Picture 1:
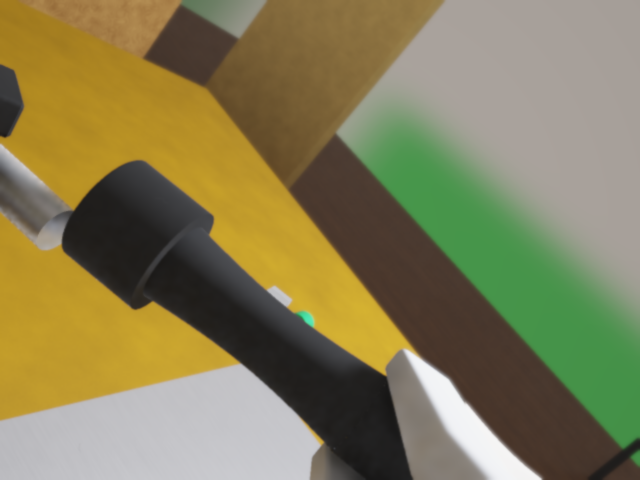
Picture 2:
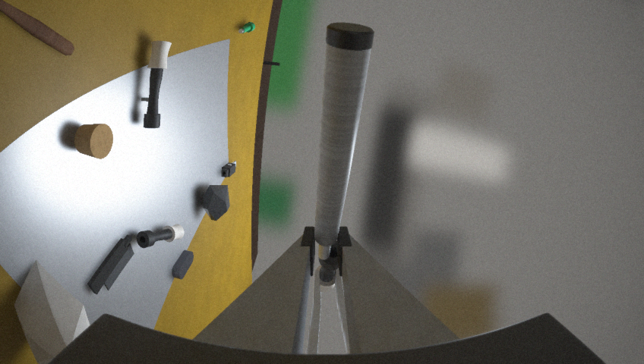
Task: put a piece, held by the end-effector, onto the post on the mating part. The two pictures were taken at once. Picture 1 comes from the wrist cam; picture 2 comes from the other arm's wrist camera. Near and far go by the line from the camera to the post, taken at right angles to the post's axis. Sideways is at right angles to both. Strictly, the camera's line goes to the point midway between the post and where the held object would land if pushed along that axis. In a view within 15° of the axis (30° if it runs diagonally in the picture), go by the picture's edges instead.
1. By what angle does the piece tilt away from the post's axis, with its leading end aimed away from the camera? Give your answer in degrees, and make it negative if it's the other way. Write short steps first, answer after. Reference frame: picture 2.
Leading end at (333, 252)
50 mm back along its center line: (327, 272)
If it were straight, that would be at (327, 279)
The difference has a component of 6.5 px further from the camera
At about 1.1 px/mm, that's 6.5 / 1.1 = 5.9 mm
Its tail end leans asin(5.9 / 50) = 7° that way, so its leading end points nearer to the camera
=> -7
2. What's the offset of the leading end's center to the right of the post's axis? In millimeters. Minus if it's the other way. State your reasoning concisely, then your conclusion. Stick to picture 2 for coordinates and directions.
Leading end at (333, 252), post at (323, 254)
Gap along the axis ≈ 2.7 mm
Pushed straight on, it lands at (333, 250)
Its miss has a component of 8.9 px to the right
Scale that way ≈ 1.57 px/mm
Offset = 8.9 / 1.57 = 5.7 mm
=> 5.7
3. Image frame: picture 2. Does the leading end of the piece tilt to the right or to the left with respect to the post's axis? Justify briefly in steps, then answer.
Leading end at (333, 252)
50 mm back along its center line: (327, 272)
If it were straight, that would be at (327, 279)
The difference has a component of 1.7 px to the left
At about 1.22 px/mm, that's 1.7 / 1.22 = 1.4 mm
Its tail end leans asin(1.4 / 50) = 2° that way, so its leading end points to the right
=> right
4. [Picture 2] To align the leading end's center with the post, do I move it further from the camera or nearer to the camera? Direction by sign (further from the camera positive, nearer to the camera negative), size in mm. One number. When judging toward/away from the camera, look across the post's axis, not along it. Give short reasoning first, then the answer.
Picture 2: leading end at (333, 252), post at (323, 254)
Picture 1: leading end at (106, 207), post at (58, 230)
Let g be the gap along the axis, d the offset away from picture 2's camera, and s the offset to the right in picture 2
s ≈ 5.7 mm
In picture 2 it looks -2.3 mm out along the axis: 0.45 g - 0.89 d + 0.03 s = -2.3
In picture 1 it looks 2.3 mm out along the axis: 0.87 g + 0.39 d - 0.29 s = 2.3
Solving: g = 2.7 mm, d = 4.1 mm
=> -4.1
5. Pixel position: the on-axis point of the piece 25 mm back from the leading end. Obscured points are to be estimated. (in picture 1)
(239, 314)
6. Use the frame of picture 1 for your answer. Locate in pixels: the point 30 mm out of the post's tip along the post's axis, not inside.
(208, 368)
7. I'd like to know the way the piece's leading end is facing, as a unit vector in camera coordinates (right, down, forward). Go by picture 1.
[-0.78, -0.62, 0.10]
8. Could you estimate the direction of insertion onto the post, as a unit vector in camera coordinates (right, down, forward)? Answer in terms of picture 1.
[-0.76, -0.62, 0.22]
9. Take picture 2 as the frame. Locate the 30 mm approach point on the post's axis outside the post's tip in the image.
(321, 272)
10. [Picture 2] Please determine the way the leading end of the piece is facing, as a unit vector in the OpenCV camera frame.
[0.08, -0.59, -0.80]
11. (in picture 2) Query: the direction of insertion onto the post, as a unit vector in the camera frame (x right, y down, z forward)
[0.07, -0.68, -0.73]
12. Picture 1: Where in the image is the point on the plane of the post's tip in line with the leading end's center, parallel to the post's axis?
(94, 196)
